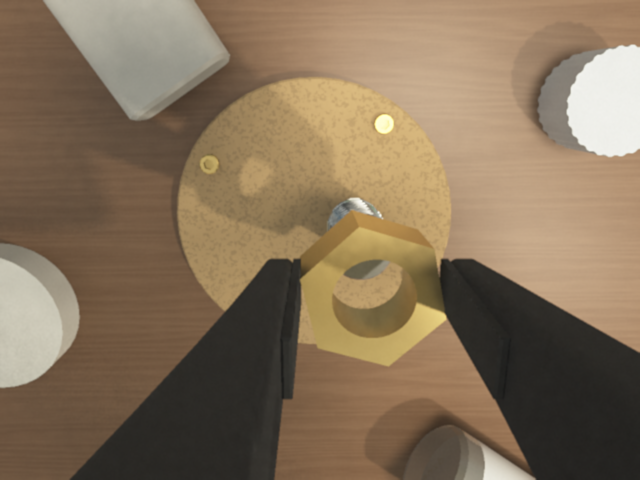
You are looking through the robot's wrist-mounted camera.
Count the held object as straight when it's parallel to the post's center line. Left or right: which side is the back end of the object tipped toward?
Right
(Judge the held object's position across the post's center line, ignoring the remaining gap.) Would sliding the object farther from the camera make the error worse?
Yes
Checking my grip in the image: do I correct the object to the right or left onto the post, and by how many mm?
Right, 0.7 mm
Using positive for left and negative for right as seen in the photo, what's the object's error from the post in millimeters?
+0.7 mm
